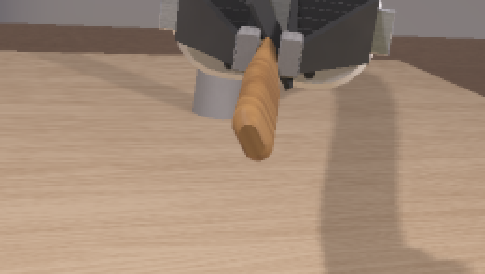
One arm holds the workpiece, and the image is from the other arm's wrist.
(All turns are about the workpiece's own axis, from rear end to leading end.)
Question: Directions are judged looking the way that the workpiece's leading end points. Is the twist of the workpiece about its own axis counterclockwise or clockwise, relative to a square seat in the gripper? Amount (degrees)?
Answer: clockwise, 32 degrees

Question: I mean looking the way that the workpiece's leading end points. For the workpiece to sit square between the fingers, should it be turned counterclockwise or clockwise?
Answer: counterclockwise

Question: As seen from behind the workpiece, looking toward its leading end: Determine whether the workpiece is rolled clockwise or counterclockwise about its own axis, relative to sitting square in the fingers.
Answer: clockwise

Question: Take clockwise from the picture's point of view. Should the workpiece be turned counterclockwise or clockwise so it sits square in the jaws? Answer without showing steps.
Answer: clockwise
